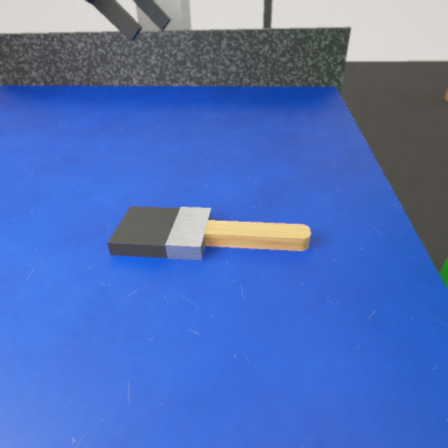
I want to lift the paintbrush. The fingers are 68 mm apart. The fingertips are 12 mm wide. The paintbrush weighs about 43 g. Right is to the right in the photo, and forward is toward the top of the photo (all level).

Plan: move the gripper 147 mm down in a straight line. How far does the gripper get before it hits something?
About 134 mm
